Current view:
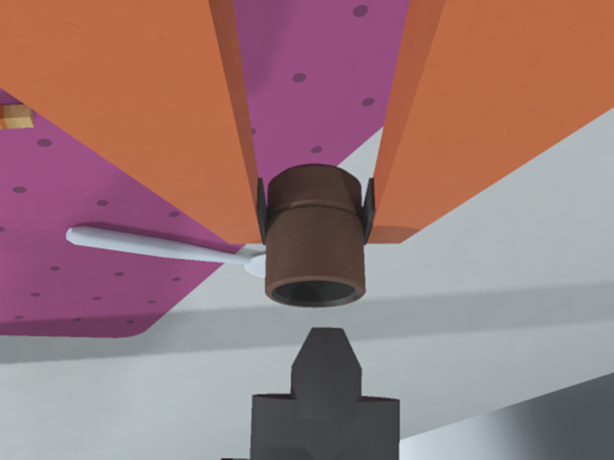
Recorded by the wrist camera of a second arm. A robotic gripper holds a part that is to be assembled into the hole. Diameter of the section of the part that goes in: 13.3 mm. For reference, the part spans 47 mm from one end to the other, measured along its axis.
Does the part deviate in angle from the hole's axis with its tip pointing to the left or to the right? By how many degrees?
2.0° right
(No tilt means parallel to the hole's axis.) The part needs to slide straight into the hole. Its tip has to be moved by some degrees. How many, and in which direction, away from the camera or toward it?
16.3 degrees, away from the camera.
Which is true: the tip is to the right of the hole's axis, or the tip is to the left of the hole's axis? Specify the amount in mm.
2.3 mm right
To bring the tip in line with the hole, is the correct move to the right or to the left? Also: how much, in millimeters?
2.3 mm left
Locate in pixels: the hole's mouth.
[315, 294]
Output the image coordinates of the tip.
[327, 327]
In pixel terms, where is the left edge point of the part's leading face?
[311, 327]
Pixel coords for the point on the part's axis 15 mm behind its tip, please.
[325, 409]
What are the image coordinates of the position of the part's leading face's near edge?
[327, 328]
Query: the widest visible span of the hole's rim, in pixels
79
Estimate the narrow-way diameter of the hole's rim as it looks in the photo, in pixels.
24
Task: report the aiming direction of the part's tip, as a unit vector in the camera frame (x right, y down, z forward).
[0.03, -0.99, 0.12]
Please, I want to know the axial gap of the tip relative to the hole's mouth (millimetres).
6.2
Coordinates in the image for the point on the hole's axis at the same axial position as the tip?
[315, 325]
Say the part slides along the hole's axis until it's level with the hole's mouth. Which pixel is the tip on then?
[326, 296]
